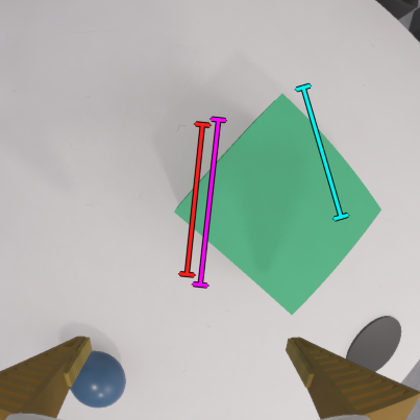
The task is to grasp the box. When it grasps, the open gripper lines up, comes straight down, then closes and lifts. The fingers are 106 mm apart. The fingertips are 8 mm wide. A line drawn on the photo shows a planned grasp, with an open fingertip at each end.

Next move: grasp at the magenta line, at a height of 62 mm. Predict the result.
It slips out as the fingers close.
